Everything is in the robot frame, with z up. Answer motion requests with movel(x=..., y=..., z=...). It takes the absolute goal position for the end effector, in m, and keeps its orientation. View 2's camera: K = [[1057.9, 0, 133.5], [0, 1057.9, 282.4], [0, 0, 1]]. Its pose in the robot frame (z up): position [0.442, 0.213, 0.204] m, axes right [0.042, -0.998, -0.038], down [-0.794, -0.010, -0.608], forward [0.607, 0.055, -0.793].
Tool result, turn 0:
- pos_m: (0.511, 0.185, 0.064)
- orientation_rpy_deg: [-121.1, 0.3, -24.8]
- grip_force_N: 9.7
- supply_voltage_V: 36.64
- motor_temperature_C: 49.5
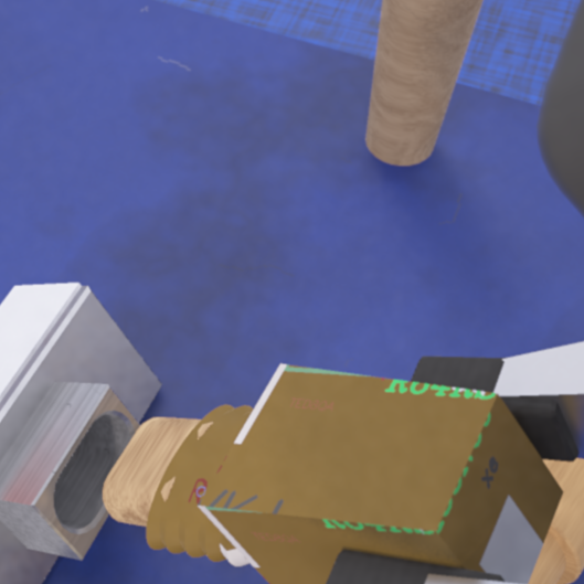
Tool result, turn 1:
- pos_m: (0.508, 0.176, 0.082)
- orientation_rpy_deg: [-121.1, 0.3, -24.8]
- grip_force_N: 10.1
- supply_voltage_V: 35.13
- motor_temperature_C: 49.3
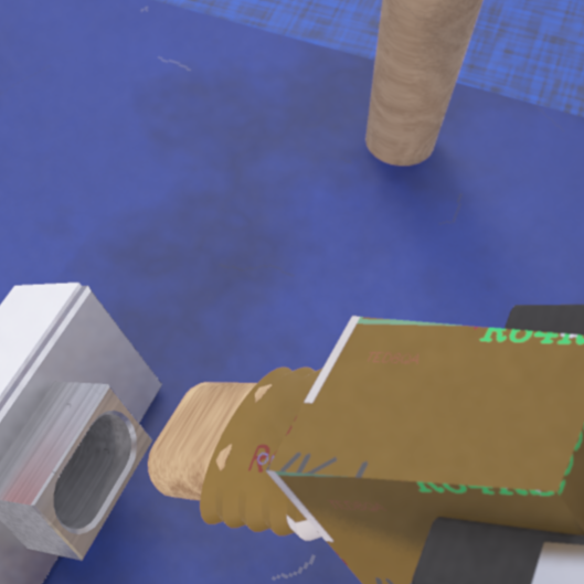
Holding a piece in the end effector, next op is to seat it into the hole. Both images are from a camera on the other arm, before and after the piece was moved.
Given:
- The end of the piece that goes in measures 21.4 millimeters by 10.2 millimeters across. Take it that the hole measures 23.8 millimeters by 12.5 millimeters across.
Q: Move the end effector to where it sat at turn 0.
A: movel(x=0.511, y=0.185, z=0.064)

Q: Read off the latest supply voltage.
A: 35.13 V
